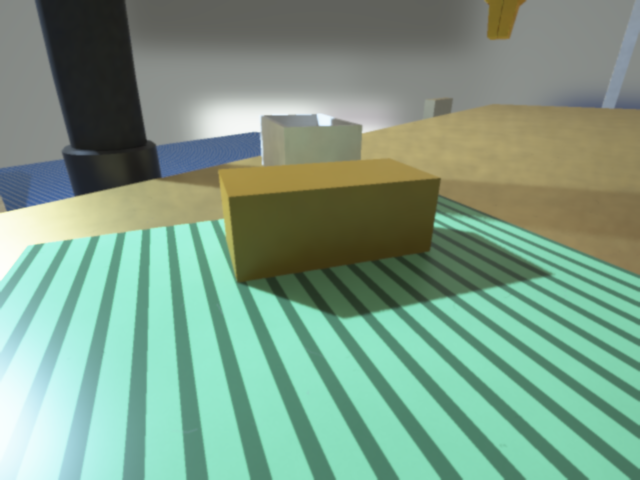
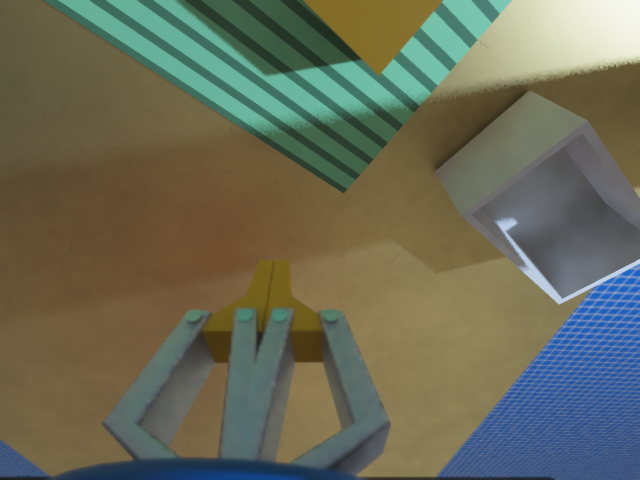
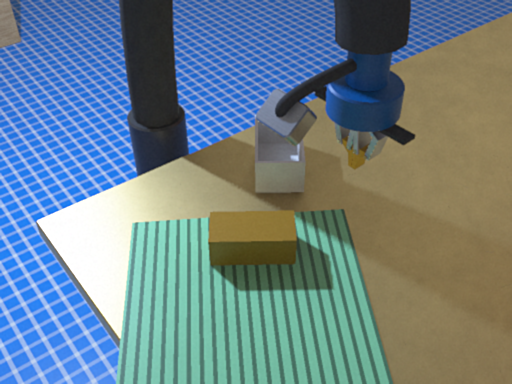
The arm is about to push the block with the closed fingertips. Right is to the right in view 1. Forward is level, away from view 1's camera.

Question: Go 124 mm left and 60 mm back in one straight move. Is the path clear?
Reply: Yes
